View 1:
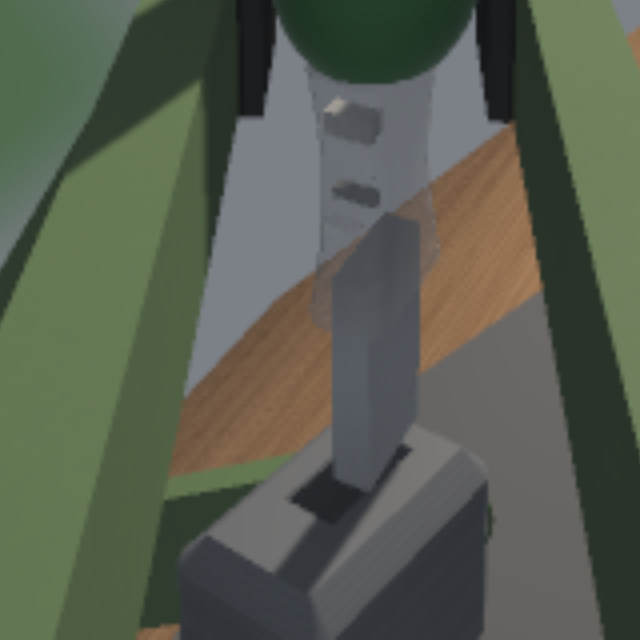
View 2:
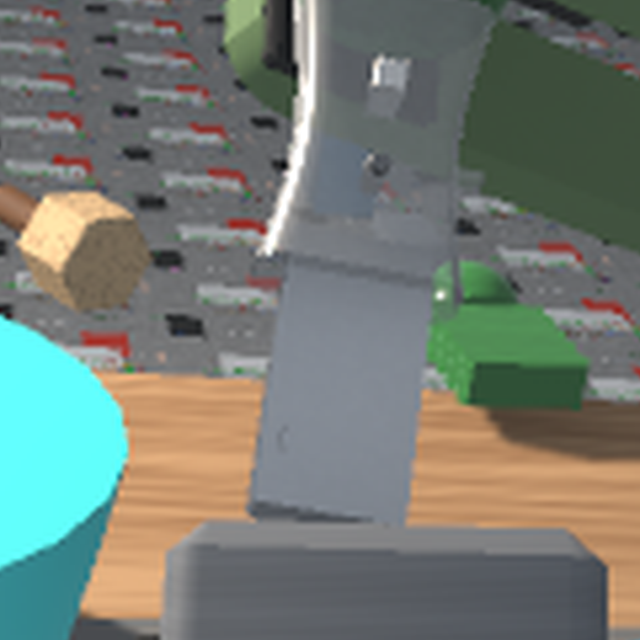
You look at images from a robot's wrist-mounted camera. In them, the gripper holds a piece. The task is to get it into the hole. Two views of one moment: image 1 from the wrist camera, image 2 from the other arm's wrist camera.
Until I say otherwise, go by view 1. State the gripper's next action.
Tilt the piece's back end 6 deg away from the camera, pivoting on its tip. Twist it 10 deg clockwise, as seen from its back end. Move the piece 2 mm left and 1 mm toward the camera. Then push it straight in.
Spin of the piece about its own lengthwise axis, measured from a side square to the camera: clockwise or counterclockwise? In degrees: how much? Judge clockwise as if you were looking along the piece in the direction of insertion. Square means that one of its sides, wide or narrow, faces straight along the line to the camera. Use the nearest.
Clockwise, 26 deg
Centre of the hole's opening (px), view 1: (350, 473)
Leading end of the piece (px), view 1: (377, 447)
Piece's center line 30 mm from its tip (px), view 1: (376, 126)
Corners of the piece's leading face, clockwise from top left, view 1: (383, 405), (416, 417), (369, 492), (335, 479)
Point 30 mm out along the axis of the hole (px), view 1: (353, 133)
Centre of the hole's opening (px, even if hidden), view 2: (352, 547)
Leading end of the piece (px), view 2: (324, 521)
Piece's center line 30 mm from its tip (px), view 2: (381, 102)
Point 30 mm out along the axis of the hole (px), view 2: (367, 104)
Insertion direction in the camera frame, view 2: [-0.04, 0.93, -0.38]
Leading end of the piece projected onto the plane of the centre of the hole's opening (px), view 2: (323, 553)
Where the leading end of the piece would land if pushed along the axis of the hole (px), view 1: (376, 469)
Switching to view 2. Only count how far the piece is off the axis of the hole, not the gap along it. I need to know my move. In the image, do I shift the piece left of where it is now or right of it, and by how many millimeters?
Right of it, 2 mm
